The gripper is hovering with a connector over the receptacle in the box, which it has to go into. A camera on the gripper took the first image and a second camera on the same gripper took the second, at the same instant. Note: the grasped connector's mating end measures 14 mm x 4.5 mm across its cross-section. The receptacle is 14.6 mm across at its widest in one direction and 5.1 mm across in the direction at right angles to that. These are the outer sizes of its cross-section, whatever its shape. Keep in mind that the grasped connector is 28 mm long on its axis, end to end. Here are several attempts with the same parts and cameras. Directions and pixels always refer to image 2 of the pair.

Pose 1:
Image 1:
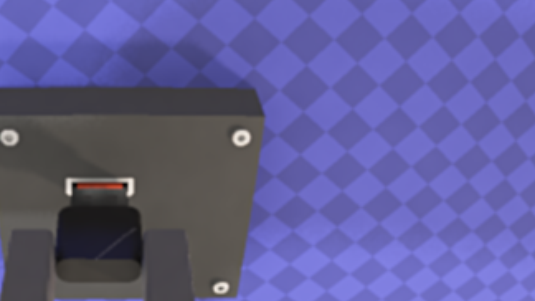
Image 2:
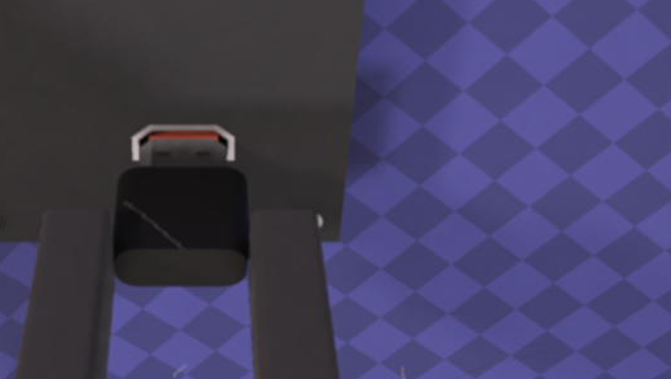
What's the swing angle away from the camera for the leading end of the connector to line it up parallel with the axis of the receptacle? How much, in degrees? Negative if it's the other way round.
0

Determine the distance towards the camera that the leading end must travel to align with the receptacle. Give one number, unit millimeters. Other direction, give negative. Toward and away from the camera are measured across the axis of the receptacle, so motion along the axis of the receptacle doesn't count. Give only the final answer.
0.0
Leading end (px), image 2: (183, 148)
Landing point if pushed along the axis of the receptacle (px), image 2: (183, 142)
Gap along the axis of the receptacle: 1.7 mm

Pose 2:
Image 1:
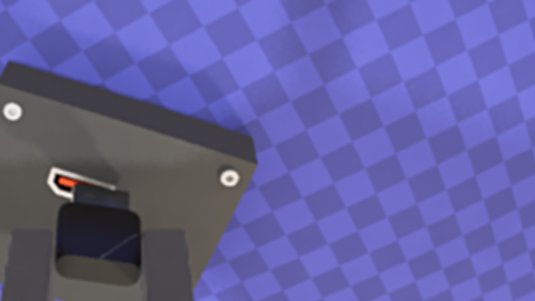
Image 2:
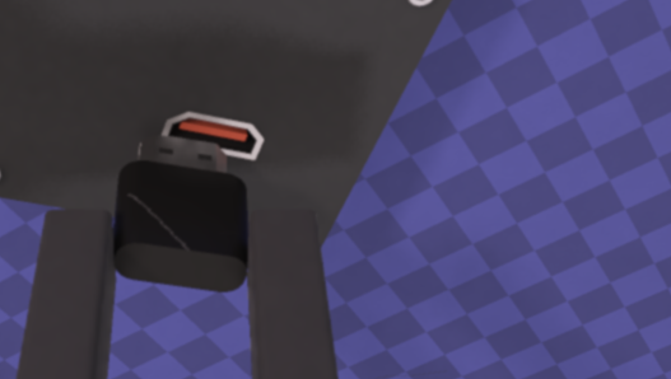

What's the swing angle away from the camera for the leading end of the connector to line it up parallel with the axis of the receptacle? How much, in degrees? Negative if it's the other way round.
-3
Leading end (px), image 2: (183, 148)
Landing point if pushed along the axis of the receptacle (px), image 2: (182, 138)
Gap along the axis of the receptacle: 2.8 mm
